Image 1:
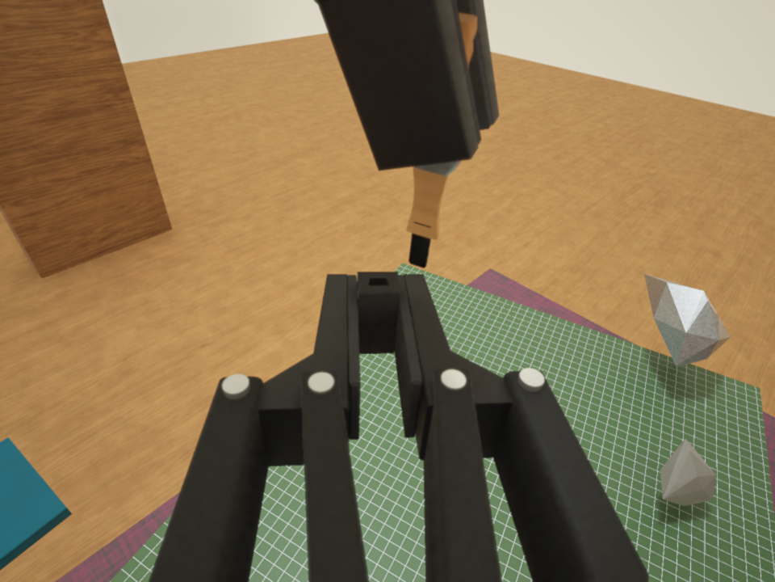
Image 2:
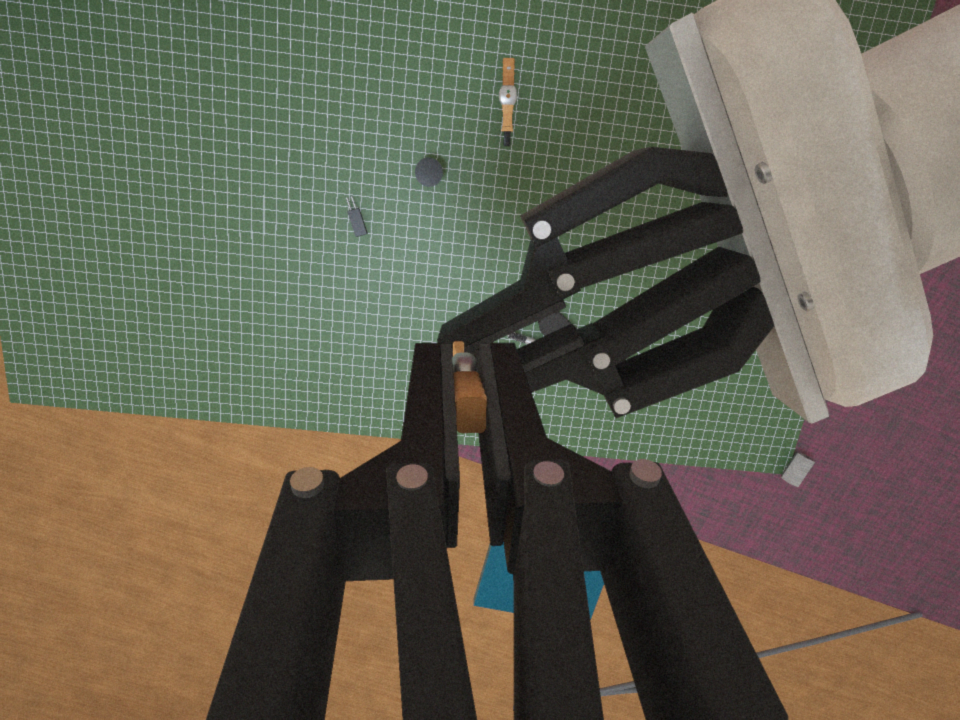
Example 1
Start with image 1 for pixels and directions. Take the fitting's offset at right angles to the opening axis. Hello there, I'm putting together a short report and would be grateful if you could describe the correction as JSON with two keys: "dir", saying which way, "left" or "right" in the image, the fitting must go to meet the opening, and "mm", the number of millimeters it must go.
{"dir": "left", "mm": 9}

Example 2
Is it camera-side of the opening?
No.

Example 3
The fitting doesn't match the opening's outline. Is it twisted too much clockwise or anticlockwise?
clockwise
